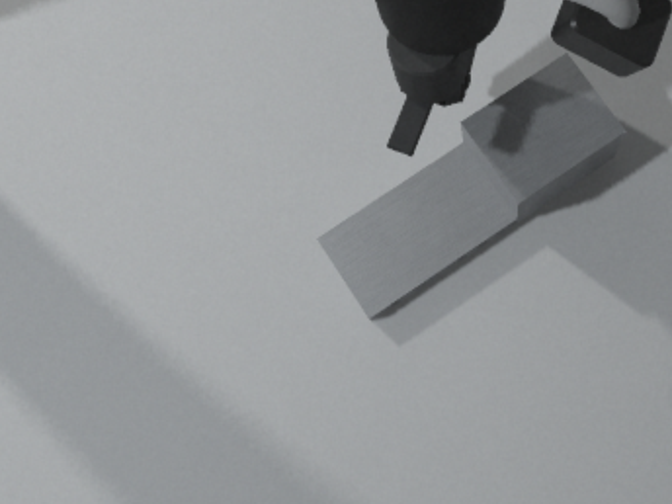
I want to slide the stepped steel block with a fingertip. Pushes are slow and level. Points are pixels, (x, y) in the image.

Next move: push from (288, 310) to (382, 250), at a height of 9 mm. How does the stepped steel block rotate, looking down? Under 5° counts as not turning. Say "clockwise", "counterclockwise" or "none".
none
